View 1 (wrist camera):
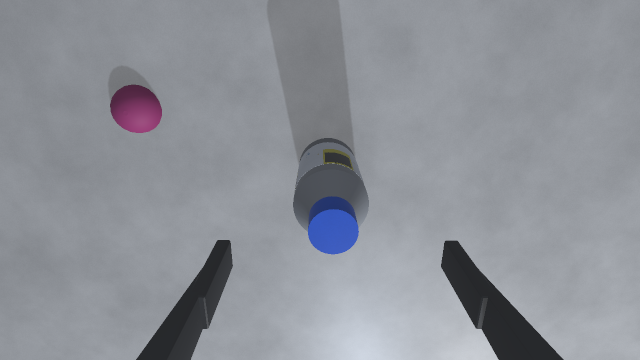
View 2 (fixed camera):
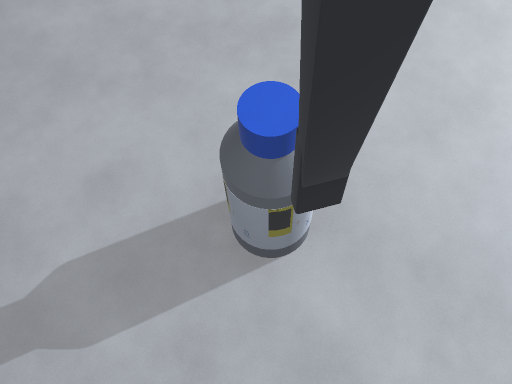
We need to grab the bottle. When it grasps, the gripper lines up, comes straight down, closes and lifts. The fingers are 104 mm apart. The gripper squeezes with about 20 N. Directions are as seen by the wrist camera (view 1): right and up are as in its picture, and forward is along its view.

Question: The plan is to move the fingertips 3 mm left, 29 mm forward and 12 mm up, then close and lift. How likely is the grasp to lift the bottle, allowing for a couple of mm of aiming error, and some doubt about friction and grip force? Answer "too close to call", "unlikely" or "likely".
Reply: likely
